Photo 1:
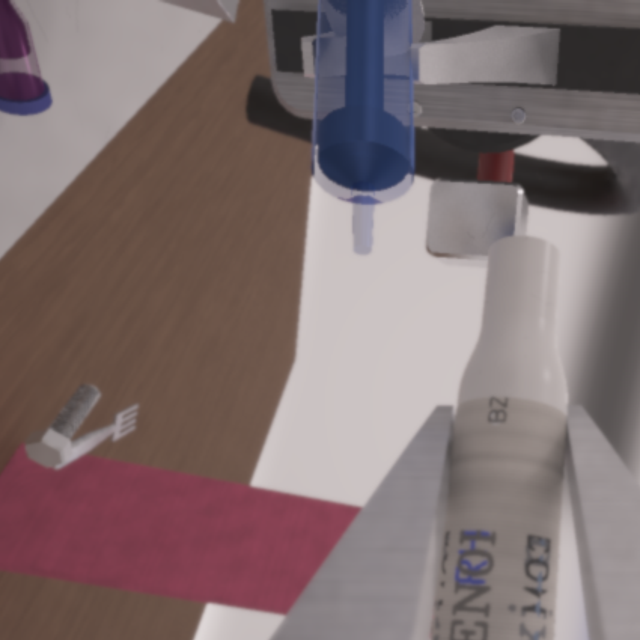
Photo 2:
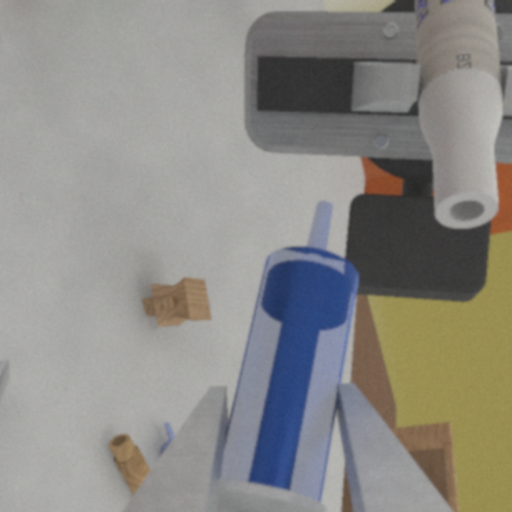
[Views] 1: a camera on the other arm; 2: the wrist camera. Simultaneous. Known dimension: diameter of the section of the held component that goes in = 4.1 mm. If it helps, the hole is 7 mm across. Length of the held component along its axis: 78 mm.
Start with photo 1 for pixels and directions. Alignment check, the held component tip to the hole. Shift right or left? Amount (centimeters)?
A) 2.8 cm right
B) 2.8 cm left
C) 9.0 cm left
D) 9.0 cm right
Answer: A
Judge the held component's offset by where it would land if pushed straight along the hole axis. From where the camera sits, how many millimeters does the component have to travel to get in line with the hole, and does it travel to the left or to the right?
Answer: 28 mm, to the right
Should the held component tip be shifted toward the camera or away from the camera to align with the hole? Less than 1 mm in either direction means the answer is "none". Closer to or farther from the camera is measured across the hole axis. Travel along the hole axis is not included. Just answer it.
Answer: toward
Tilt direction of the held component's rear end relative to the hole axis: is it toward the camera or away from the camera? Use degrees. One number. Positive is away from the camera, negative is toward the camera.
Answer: +1.8
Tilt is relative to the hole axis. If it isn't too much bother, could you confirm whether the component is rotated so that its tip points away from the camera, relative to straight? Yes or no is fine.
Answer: No
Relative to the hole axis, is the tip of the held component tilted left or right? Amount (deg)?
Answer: right, 7.6°
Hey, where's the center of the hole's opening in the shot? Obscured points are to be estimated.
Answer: [524, 255]
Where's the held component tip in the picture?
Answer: [362, 250]
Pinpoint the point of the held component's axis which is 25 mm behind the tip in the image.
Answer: [364, 133]
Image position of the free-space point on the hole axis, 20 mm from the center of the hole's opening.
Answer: [532, 157]
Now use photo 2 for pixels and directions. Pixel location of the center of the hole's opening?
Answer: [466, 210]
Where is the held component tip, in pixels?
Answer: [324, 205]
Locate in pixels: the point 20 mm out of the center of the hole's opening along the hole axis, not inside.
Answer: [471, 299]
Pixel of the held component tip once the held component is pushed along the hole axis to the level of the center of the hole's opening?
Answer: [324, 204]
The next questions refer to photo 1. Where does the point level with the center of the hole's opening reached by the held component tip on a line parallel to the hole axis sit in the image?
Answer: [362, 252]
